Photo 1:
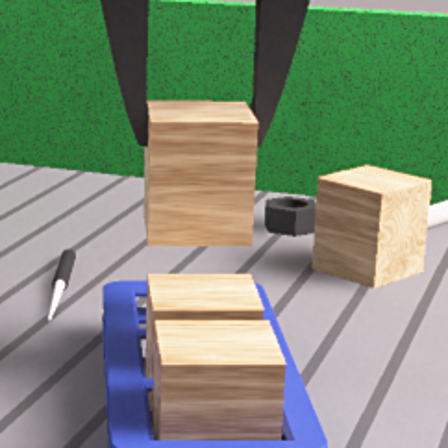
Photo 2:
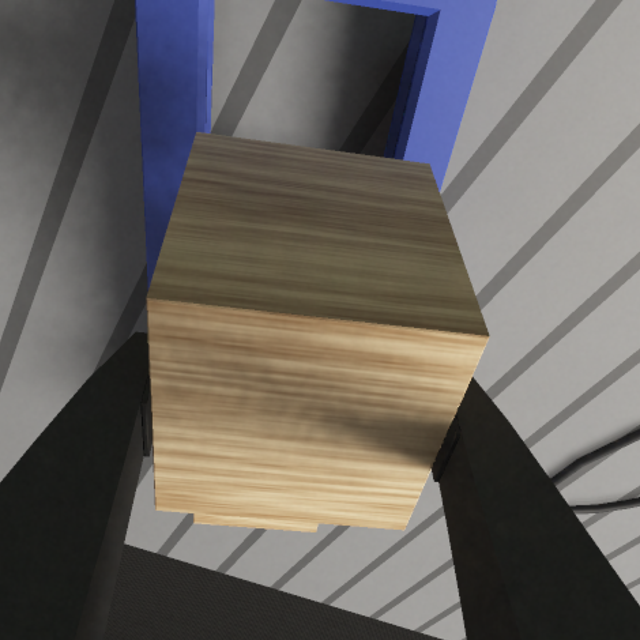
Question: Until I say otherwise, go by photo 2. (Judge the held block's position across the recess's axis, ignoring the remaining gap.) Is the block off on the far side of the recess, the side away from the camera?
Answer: Yes

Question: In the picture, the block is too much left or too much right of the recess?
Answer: Too much left

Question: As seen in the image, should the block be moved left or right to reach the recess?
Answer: Right
